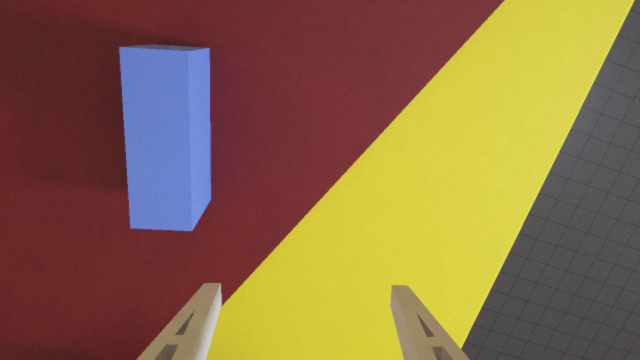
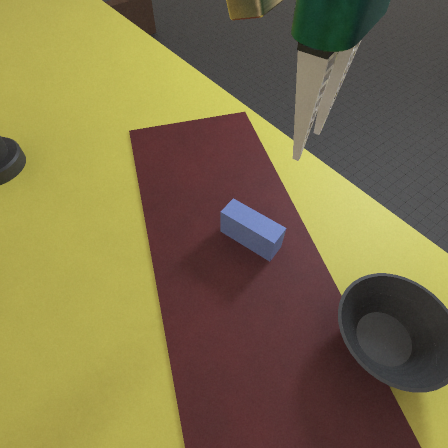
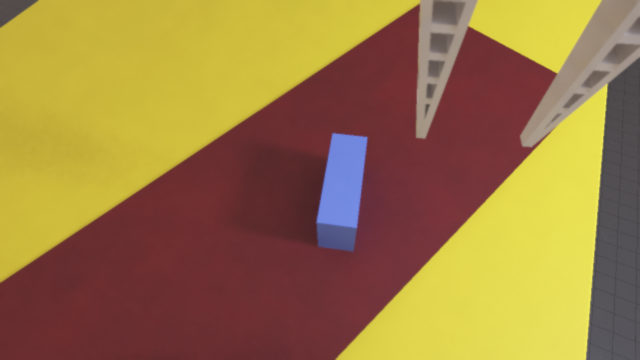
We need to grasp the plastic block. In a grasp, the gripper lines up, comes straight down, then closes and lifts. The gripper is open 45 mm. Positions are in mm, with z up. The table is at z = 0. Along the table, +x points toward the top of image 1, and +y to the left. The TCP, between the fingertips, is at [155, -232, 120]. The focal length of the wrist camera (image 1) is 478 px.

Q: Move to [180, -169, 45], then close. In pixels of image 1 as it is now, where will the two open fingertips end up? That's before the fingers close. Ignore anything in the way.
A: [92, 140] and [207, 142]

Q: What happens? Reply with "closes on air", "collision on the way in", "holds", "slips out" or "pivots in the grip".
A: closes on air

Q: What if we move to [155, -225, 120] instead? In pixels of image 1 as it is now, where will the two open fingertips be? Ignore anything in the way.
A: [195, 293] and [365, 295]

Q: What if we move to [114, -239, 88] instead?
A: [263, 348] and [390, 349]

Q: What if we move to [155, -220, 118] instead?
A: [176, 290] and [344, 292]

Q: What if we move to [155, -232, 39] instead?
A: [255, 194] and [360, 195]

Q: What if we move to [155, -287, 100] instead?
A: [412, 258] and [558, 260]

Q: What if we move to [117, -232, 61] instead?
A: [252, 299] and [363, 300]

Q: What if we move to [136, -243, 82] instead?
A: [275, 284] and [403, 285]
